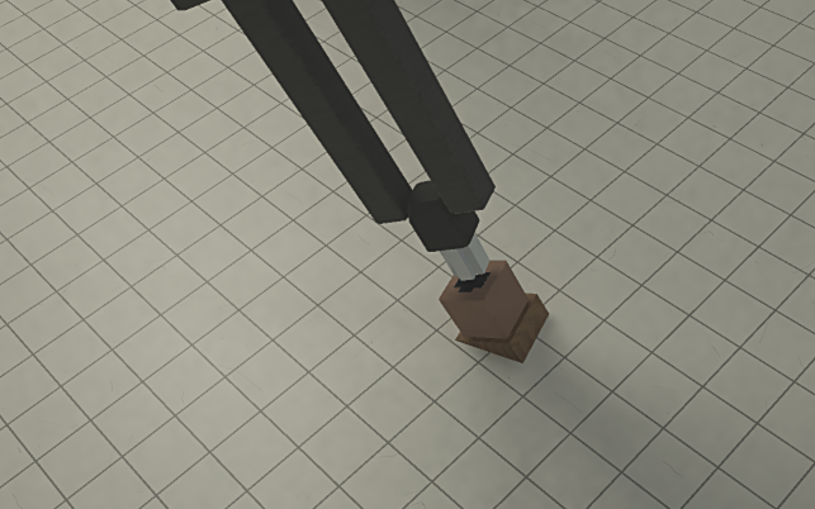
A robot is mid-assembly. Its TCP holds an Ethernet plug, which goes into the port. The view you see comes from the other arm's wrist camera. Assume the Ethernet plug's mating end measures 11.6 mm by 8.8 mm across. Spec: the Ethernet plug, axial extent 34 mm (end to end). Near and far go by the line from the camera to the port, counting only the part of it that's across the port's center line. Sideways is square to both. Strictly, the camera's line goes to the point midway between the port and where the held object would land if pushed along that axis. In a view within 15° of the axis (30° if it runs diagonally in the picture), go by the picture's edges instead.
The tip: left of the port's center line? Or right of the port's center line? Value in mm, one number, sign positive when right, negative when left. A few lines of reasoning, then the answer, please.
Tip at (472, 268), port at (472, 279)
Gap along the axis ≈ 4.0 mm
Pushed straight in, it lands at (477, 277)
Its miss has a component of 6.2 px right
Scale that way ≈ 2.91 px/mm
Offset = 6.2 / 2.91 = 2.1 mm
Answer: 2.1
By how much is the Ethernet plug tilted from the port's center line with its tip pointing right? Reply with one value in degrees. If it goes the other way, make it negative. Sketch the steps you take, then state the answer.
Tip at (472, 268)
30 mm back along its center line: (433, 200)
If it were straight, that would be at (430, 200)
The difference has a component of 2.7 px right
At about 3.18 px/mm, that's 2.7 / 3.18 = 0.8 mm
Its rear end leans asin(0.8 / 30) = 2° that way, so its tip points left
Answer: -2
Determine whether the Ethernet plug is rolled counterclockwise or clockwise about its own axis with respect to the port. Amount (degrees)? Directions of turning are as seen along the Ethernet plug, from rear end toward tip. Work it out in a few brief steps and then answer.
Across its tip, its midline runs from (458, 270) to (487, 267)
Matched to the port, that would run from (459, 268) to (486, 269)
So it's rolled about 10° counterclockwise
Answer: Counterclockwise, 10°
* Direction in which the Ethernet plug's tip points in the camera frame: [0.39, 0.62, 0.68]
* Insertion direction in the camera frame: [0.42, 0.62, 0.66]
